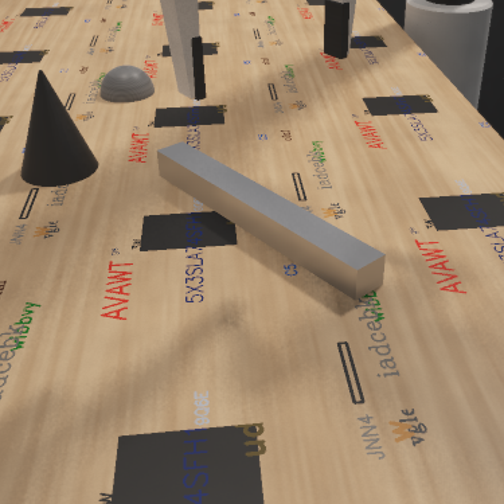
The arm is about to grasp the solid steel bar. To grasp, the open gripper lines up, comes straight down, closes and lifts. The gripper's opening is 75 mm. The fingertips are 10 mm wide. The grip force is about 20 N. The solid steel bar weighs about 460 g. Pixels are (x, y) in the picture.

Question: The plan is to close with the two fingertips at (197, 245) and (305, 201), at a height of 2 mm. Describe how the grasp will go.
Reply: It's held firmly, and lifts cleanly.
